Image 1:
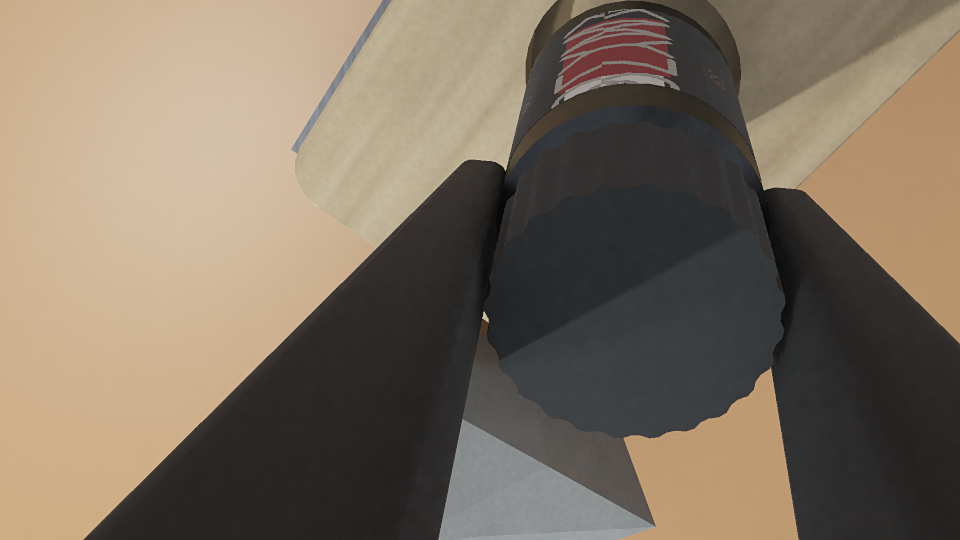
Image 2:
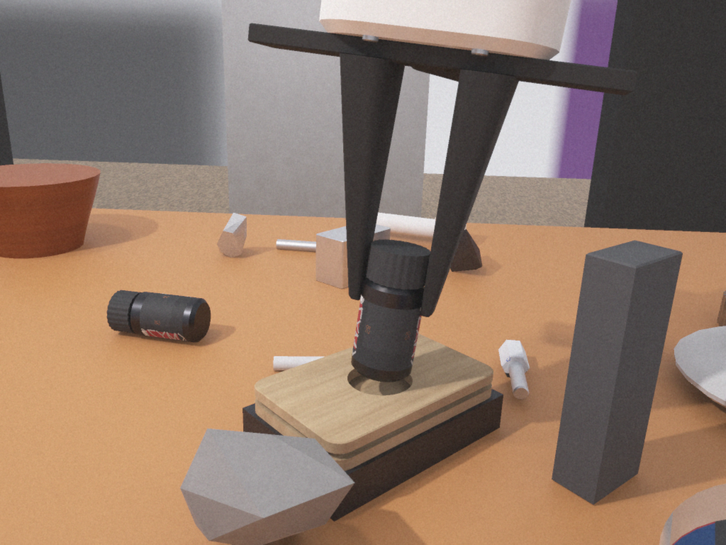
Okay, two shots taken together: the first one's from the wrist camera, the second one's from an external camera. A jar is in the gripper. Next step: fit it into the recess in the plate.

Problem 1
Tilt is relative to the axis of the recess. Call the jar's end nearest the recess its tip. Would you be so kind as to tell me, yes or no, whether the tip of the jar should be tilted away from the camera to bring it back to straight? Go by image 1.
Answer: No
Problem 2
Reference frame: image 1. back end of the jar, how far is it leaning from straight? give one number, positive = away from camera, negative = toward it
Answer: -4.9°
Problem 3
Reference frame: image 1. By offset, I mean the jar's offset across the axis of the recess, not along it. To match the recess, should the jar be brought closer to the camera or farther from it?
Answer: Closer
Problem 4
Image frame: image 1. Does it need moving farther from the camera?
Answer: No.
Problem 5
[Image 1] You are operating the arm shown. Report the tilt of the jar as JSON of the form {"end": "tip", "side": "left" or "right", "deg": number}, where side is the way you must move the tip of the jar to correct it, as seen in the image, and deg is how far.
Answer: {"end": "tip", "side": "right", "deg": 5.0}
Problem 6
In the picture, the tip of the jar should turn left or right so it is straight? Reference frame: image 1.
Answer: right
